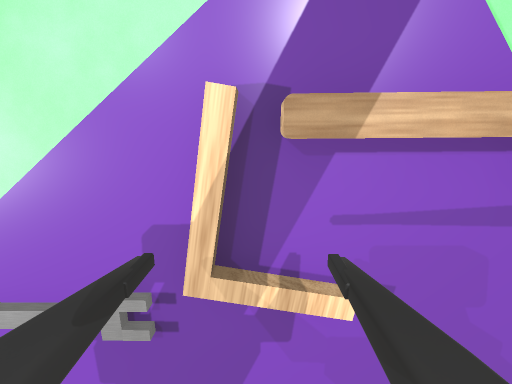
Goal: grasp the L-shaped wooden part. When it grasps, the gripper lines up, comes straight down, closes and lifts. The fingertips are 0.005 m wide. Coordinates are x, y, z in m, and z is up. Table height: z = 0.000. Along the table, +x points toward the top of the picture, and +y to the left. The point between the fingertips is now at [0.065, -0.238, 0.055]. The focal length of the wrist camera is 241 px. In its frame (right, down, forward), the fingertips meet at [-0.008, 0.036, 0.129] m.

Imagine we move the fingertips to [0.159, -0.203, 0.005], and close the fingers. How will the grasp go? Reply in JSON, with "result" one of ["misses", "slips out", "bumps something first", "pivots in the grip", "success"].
{"result": "success"}

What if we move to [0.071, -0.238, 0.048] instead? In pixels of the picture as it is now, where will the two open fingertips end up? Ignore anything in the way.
[157, 244] and [323, 245]

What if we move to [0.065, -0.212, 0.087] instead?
[58, 298] and [285, 299]
